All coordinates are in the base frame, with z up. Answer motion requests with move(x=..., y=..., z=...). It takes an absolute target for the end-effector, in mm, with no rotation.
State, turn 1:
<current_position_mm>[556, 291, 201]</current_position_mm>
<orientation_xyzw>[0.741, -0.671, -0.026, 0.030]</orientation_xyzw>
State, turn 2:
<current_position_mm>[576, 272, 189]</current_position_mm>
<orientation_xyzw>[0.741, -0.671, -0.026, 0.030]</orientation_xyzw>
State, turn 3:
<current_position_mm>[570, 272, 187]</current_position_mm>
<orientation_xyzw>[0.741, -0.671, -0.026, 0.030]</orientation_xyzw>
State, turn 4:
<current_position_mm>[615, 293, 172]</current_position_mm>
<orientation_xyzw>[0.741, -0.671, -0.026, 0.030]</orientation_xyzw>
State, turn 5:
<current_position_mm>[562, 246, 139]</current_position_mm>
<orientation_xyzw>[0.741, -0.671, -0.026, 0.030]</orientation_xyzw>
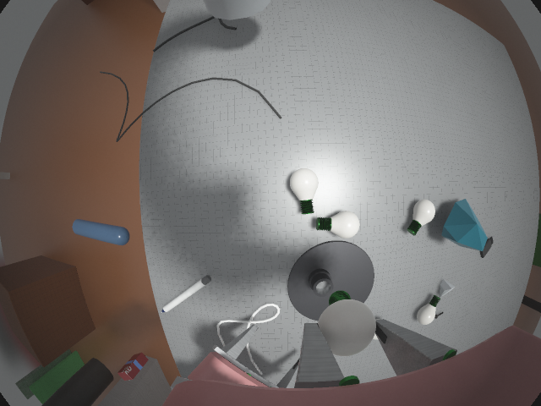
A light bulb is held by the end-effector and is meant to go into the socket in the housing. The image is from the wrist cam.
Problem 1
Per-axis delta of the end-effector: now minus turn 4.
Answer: [-53, -47, -33]

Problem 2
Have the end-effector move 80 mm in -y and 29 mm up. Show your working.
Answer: Now at [562, 246, 139]
Move by [0, -80, 29]
x: 562 + 0 = 562
y: 246 - 80 = 166
z: 139 + 29 = 168
Answer: move(x=562, y=166, z=168)

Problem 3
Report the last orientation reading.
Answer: [0.741, -0.671, -0.026, 0.030]

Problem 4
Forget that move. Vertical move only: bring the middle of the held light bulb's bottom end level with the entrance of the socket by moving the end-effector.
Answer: move(x=562, y=246, z=57)
